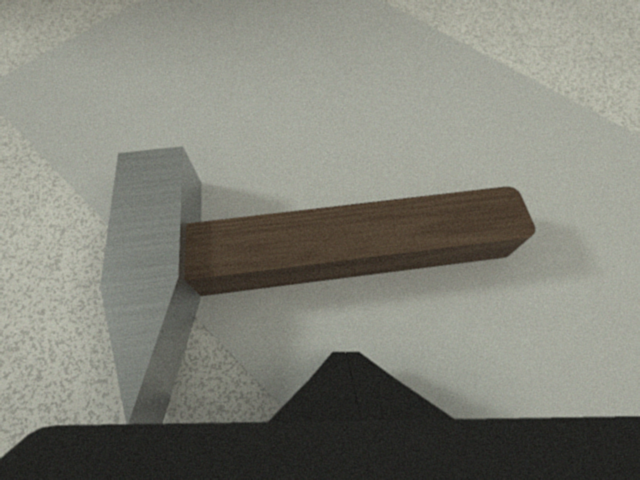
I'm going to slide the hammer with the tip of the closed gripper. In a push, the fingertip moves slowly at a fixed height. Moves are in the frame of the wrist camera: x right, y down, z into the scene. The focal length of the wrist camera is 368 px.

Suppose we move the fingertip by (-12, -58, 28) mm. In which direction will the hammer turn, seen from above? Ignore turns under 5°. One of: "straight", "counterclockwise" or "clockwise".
counterclockwise

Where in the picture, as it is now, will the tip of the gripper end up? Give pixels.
(316, 218)
